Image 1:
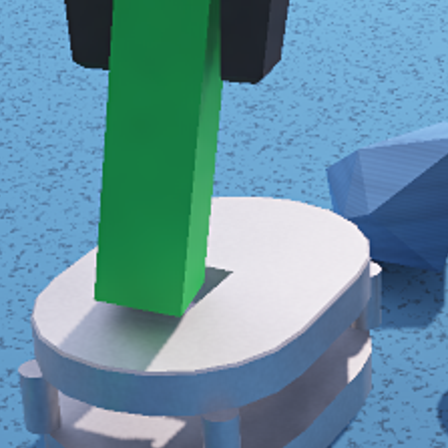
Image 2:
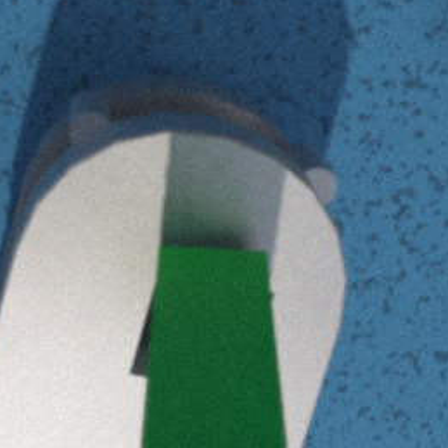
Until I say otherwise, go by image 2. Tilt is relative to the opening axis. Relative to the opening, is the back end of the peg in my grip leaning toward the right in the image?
No
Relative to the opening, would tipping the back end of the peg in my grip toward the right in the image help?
Yes
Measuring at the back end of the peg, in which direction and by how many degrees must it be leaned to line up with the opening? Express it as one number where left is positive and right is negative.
-8°
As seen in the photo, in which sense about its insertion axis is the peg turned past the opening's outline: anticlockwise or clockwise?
anticlockwise
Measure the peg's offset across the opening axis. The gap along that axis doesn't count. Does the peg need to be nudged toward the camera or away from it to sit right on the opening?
Away from it
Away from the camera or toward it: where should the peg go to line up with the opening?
Away from it
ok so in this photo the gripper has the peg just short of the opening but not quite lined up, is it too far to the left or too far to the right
too far to the right
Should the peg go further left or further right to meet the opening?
left
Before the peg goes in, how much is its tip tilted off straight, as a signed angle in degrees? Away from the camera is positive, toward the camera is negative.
-3°
